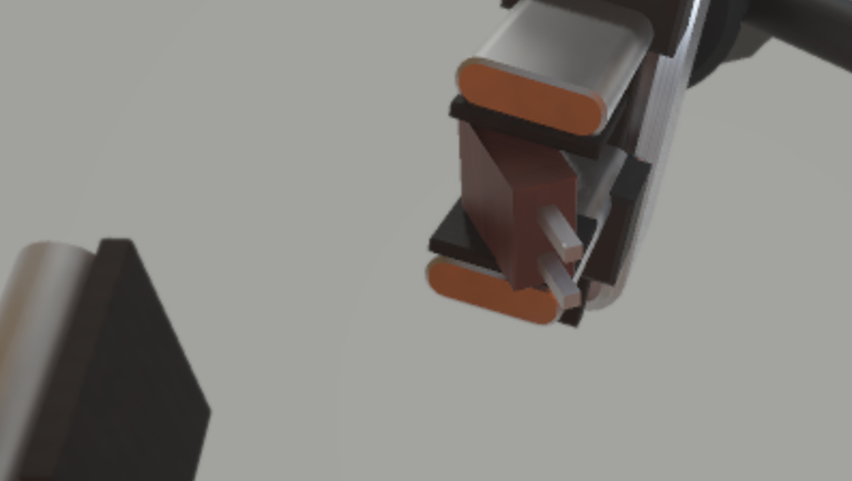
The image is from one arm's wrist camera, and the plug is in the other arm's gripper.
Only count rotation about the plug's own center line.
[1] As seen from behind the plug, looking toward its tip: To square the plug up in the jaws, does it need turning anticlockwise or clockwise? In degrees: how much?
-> anticlockwise, 13°
